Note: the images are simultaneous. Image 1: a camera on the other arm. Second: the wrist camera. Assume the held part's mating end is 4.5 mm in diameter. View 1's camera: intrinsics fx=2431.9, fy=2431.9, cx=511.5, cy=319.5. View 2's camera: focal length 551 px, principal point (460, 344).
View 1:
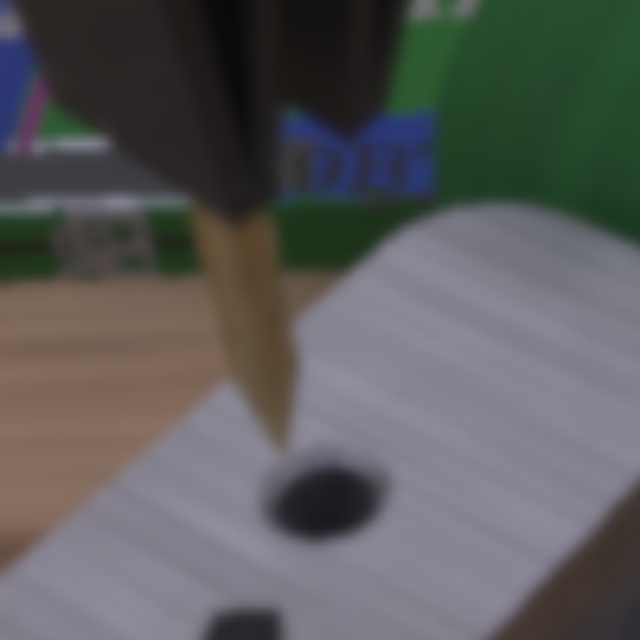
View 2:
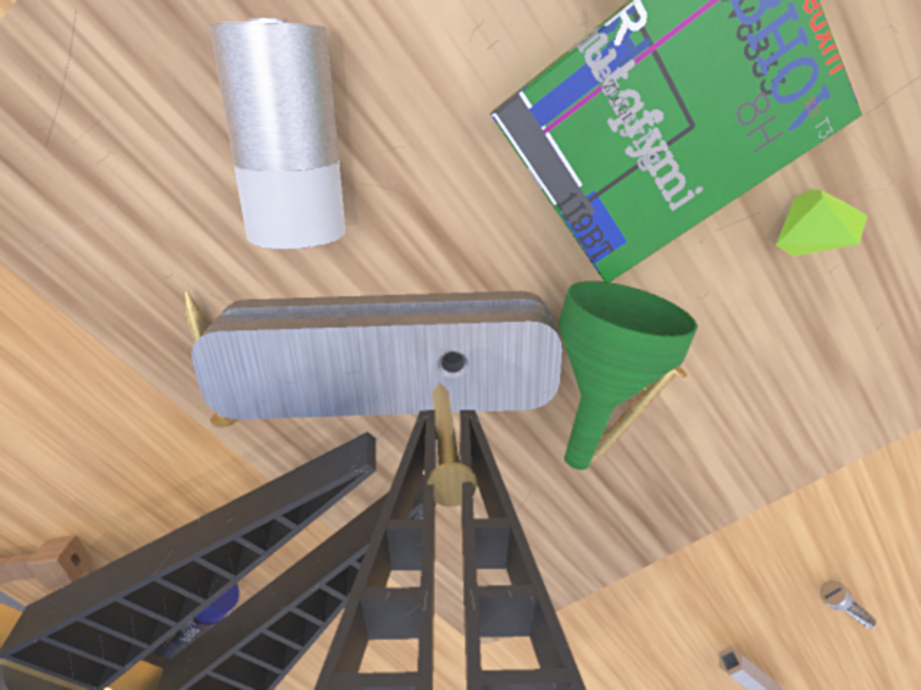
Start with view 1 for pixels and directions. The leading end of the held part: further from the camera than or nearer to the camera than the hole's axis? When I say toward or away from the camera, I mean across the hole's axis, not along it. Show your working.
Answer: View 1: tip at (283, 451), hole at (325, 492)
View 2: tip at (439, 383), hole at (453, 364)
Let g be the gap along the axis, d the offset away from view 1's camera, and s the offset to the right in view 1
s ≈ -2.1 mm
In view 1 it looks 3.1 mm out along the axis: 0.7 g + 0.71 d + 0.01 s = 3.1
In view 2 it looks 5.1 mm out along the axis: 0.49 g - 0.67 d + 0.56 s = 5.1
Solving: g = 8.0 mm, d = -3.5 mm
=> nearer
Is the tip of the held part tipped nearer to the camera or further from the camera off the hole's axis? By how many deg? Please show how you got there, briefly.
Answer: If it were straight, the held part would be seen about 46° from end-on
It's seen about 52° from end-on
Its back end leans 52 - 46 = 6° further from the camera, so its tip points nearer to the camera
=> 6 deg nearer
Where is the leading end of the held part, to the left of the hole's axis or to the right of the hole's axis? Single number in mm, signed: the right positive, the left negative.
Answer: -2.1
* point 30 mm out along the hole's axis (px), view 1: (256, 139)
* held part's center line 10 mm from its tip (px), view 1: (255, 324)
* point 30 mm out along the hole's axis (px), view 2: (454, 425)
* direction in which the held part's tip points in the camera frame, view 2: [-0.09, -0.37, 0.92]
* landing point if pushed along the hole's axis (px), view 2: (439, 368)
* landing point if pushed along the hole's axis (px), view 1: (300, 537)
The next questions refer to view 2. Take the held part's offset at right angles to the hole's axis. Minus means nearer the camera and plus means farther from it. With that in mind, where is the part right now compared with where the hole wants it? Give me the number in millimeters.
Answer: +1.4 mm
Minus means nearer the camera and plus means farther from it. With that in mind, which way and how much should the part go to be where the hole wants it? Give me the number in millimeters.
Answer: -1.4 mm
